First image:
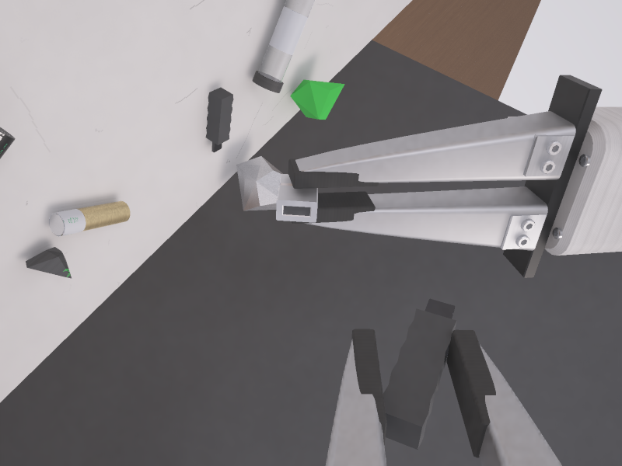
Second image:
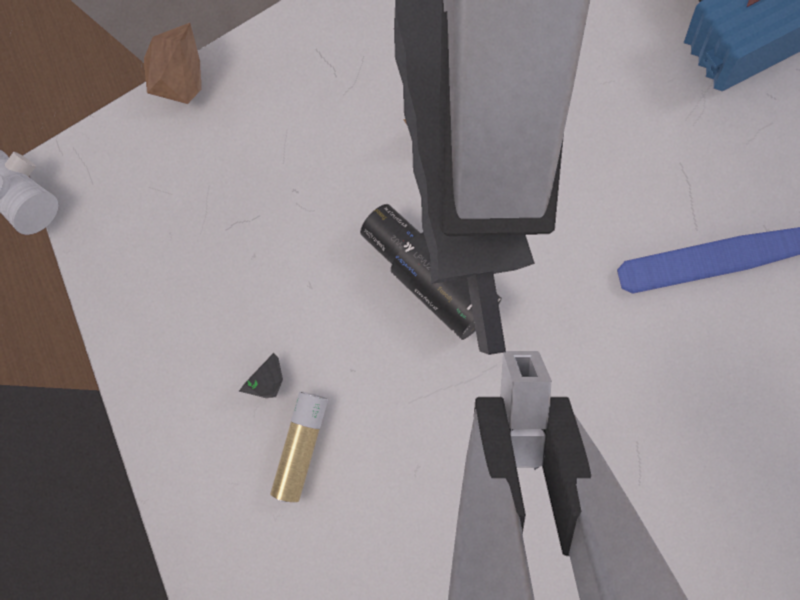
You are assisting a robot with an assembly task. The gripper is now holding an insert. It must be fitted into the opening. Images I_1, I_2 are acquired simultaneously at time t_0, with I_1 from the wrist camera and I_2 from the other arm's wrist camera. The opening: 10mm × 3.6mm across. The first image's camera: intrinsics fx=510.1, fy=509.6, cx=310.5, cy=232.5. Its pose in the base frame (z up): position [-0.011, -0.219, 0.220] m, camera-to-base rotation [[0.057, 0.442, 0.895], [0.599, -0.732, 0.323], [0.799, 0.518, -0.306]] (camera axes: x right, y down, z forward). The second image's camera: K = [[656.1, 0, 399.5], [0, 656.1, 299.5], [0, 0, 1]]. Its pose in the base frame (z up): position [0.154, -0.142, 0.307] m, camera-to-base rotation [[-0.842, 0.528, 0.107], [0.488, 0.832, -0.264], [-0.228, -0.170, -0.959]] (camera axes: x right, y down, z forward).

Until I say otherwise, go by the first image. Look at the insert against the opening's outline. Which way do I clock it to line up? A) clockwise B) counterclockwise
A
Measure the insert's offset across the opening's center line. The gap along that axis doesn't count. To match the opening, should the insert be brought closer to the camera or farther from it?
Closer
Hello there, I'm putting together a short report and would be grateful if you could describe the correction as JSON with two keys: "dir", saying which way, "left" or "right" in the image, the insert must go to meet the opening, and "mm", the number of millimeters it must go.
{"dir": "left", "mm": 45.9}
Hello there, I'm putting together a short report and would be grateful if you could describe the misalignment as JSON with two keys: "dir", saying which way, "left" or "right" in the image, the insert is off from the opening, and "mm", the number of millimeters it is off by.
{"dir": "right", "mm": 45.9}
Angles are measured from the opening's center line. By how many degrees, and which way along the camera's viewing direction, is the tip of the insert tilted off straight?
4° toward the camera
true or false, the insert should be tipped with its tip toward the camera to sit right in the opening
false
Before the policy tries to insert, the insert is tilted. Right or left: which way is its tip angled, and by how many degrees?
Right, 25 degrees
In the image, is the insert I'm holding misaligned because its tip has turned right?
Yes
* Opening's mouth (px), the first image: (296, 211)
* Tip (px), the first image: (441, 304)
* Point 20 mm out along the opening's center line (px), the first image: (294, 240)
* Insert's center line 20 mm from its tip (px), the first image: (426, 348)
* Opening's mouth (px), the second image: (526, 365)
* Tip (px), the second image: (492, 352)
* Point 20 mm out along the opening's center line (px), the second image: (533, 284)
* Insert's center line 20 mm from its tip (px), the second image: (469, 211)
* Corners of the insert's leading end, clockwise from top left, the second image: (479, 351), (494, 349), (505, 352), (489, 355)
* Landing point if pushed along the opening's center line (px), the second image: (482, 519)
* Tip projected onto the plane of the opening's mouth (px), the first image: (426, 255)
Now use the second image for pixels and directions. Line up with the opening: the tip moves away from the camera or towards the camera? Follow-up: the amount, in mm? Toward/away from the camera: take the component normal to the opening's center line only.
53.1 mm away
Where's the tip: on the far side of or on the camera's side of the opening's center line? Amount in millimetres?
53.1 mm to the camera's side
